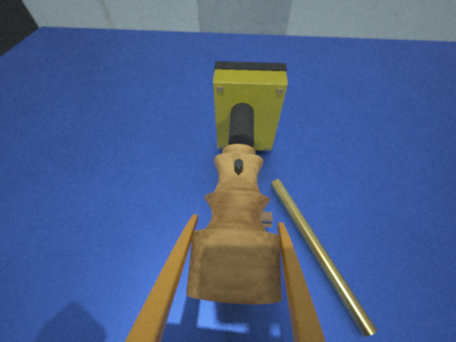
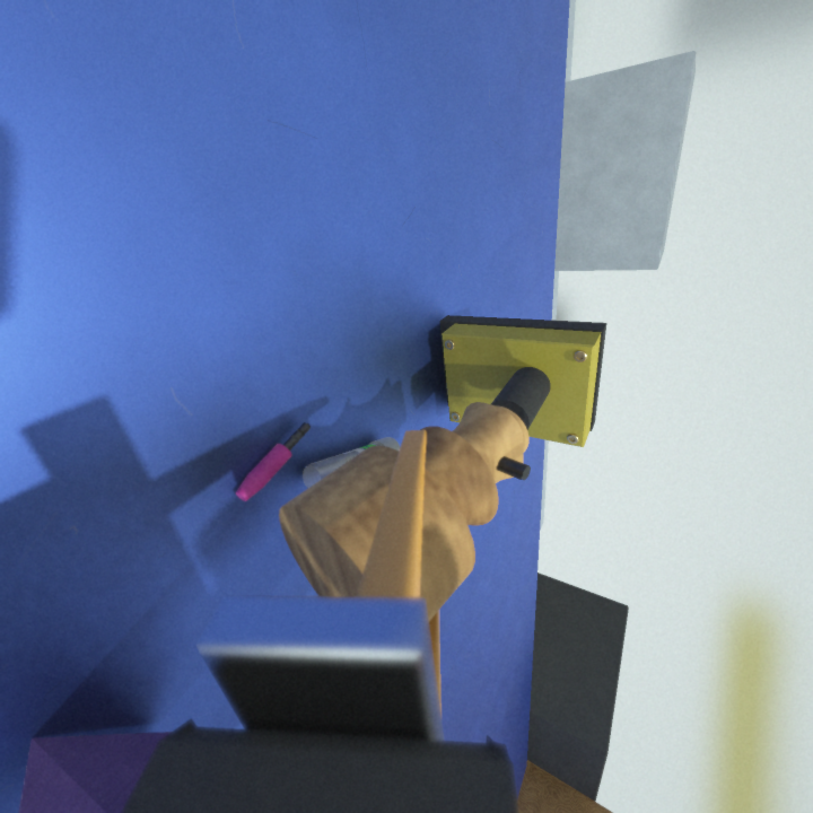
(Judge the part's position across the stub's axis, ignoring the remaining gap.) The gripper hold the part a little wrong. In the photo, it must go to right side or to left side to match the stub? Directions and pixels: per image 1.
Right side
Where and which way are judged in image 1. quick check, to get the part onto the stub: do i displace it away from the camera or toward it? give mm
away from the camera, 2.4 mm
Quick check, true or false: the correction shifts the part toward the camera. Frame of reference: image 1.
False
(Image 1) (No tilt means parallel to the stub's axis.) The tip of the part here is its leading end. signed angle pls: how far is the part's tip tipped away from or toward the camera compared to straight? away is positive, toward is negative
-12°
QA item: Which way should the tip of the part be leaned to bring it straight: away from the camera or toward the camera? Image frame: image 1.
The tip should be leaned 12° away from the camera.
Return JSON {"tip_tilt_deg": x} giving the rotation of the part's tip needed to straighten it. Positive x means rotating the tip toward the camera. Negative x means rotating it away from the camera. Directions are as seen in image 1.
{"tip_tilt_deg": -12}
